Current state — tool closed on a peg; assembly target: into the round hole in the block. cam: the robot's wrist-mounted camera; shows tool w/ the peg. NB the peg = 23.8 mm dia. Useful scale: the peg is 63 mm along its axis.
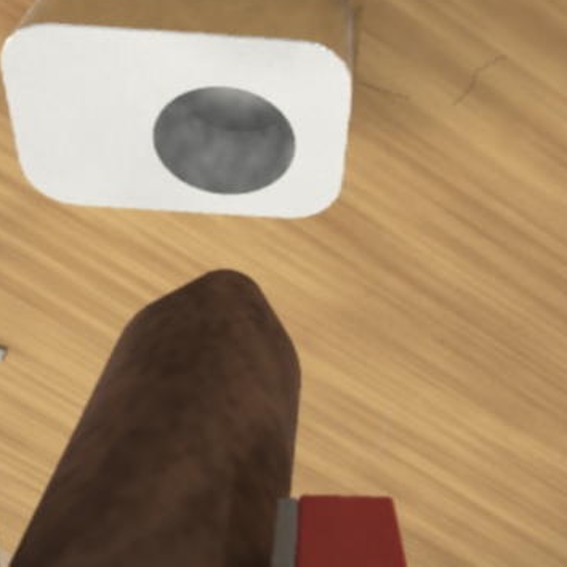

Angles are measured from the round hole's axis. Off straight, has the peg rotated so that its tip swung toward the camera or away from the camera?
Away from the camera

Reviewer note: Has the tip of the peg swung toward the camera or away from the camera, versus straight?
The tip has swung 19° away from the camera.

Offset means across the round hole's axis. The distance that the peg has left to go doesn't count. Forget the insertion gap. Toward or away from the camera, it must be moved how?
Away from the camera

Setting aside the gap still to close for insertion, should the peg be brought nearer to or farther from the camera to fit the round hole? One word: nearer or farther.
farther

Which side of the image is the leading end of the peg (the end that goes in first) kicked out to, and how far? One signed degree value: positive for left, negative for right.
-5°

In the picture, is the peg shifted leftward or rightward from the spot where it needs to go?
It's shifted rightward.
